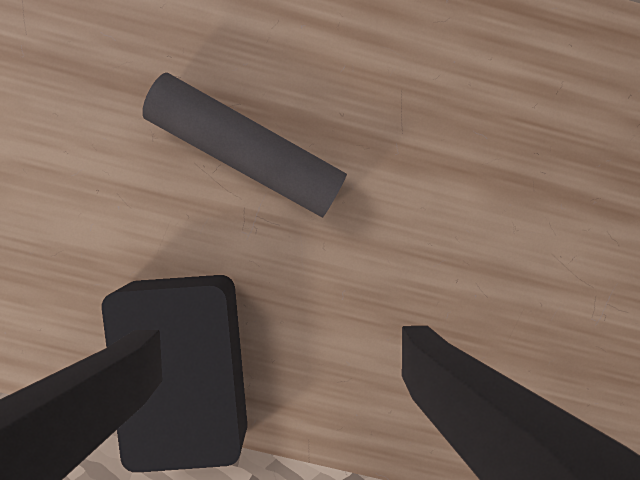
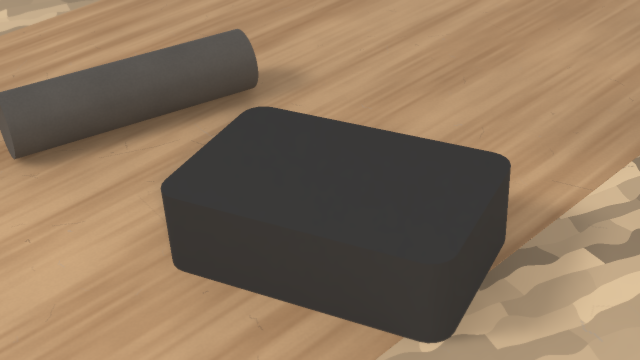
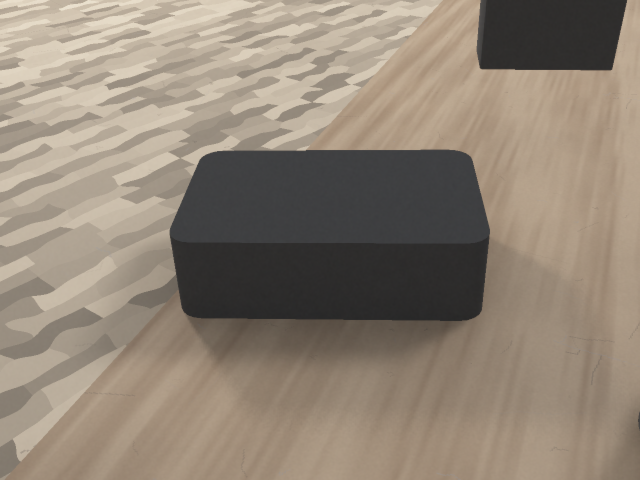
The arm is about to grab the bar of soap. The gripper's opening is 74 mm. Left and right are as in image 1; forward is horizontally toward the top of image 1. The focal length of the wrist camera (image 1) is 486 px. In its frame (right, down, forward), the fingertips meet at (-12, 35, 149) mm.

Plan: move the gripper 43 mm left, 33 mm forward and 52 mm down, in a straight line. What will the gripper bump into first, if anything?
Nothing

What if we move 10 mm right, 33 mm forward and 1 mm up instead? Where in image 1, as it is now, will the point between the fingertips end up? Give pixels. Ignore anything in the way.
(314, 247)

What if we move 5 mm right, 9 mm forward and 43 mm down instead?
(300, 292)
